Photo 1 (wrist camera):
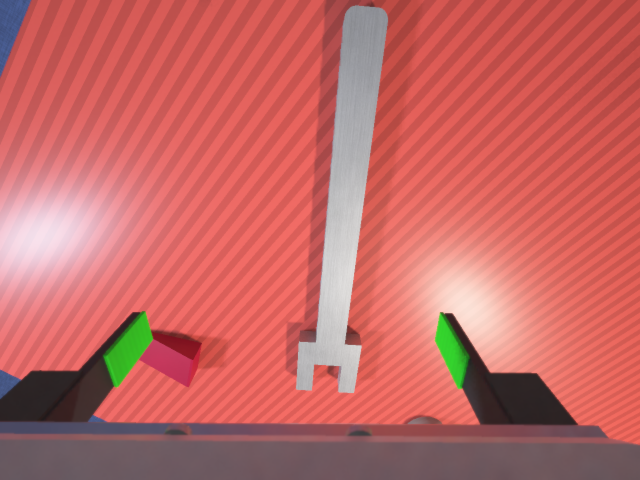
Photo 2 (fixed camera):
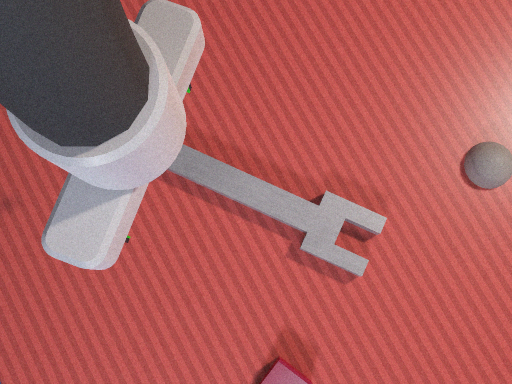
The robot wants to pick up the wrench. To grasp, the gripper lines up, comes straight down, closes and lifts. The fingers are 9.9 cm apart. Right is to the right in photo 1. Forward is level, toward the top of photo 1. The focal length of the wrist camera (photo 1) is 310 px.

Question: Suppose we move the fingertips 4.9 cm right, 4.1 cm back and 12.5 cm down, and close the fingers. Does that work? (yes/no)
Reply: yes

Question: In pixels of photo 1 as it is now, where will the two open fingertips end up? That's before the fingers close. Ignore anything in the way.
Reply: (308, 263) and (437, 263)

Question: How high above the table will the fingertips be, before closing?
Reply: 0.8 cm

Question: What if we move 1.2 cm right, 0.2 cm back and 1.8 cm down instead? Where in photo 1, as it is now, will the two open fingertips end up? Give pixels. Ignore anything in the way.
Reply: (203, 301) and (450, 302)

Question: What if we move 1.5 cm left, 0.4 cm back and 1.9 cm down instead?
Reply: (139, 302) and (383, 303)

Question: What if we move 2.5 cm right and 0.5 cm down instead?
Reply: (226, 315) and (502, 316)

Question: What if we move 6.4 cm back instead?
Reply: (182, 446) and (414, 448)

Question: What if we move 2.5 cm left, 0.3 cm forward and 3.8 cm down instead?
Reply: (135, 264) and (353, 265)

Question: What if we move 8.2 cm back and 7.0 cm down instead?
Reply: (231, 357) and (381, 358)

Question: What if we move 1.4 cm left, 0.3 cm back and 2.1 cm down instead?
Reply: (143, 297) and (384, 297)
